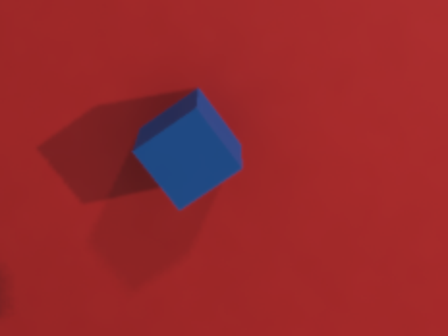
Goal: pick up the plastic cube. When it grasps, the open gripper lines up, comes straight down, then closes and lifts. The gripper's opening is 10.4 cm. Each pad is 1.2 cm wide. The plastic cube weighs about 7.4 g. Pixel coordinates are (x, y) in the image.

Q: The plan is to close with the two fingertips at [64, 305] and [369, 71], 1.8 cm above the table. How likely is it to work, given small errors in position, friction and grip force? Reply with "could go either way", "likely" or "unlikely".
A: could go either way
